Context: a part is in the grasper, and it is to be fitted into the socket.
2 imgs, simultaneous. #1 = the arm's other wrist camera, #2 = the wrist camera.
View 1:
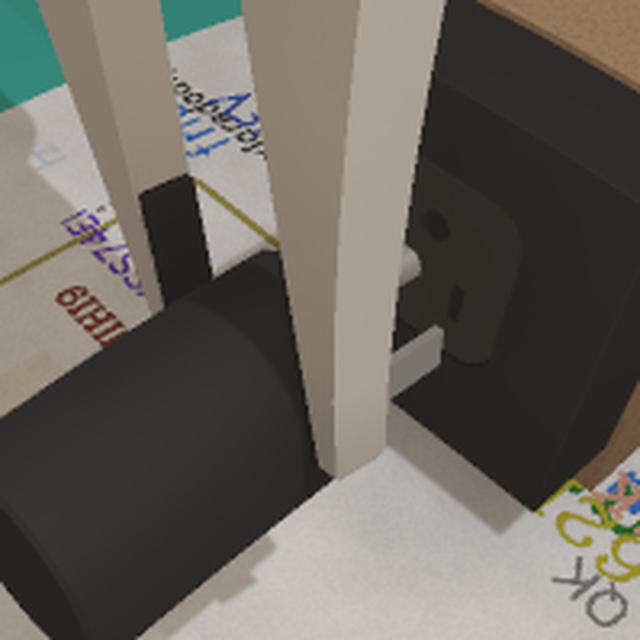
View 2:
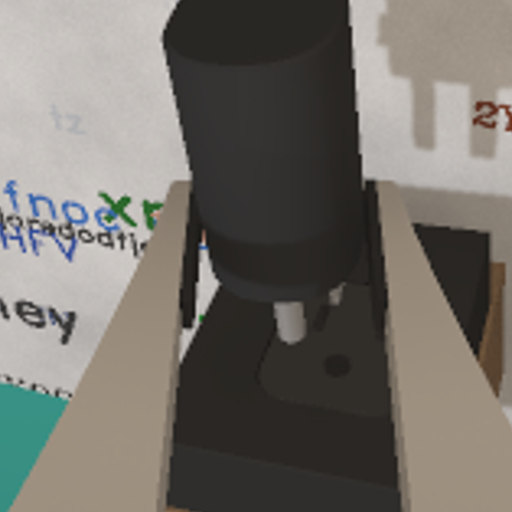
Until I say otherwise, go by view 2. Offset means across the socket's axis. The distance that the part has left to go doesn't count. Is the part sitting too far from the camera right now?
No

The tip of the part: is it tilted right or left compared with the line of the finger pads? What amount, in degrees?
Right, 6.3 degrees

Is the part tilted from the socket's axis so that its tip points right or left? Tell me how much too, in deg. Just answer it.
Left, 1.1 degrees

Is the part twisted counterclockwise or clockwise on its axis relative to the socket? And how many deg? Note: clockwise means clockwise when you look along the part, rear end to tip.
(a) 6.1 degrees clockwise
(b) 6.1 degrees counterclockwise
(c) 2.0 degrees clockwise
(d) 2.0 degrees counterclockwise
b

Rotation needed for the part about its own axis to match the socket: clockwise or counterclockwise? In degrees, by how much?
Clockwise, 6.1 degrees

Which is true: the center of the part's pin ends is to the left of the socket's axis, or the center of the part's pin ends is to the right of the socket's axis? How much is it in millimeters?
Left, 8 mm

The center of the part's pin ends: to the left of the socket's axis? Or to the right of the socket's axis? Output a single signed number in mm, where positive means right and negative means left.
-8

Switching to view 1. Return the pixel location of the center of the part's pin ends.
[406, 293]

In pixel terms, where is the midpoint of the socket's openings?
[428, 256]

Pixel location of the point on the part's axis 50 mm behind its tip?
[103, 503]

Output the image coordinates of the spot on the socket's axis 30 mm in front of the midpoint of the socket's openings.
[276, 356]

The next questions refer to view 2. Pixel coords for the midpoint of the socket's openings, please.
[345, 341]

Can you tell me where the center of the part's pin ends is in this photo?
[299, 309]

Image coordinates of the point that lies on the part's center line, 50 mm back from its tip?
[266, 81]

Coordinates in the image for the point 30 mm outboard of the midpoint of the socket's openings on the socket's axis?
[330, 225]

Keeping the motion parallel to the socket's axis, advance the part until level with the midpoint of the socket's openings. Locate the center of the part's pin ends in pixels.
[307, 355]

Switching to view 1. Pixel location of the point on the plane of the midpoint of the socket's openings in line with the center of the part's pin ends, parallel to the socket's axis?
[467, 254]

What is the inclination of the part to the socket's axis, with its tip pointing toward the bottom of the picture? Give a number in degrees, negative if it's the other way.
1.0

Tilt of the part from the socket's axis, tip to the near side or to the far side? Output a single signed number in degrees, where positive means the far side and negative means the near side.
-0.6
